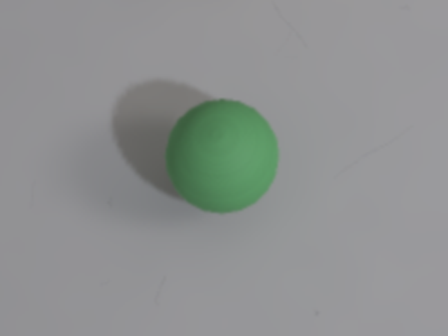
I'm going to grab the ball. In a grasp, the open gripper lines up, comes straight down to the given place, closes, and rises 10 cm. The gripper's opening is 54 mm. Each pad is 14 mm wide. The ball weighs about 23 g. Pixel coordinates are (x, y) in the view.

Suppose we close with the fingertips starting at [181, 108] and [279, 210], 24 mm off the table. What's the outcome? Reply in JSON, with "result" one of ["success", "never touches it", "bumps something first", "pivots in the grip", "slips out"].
{"result": "success"}
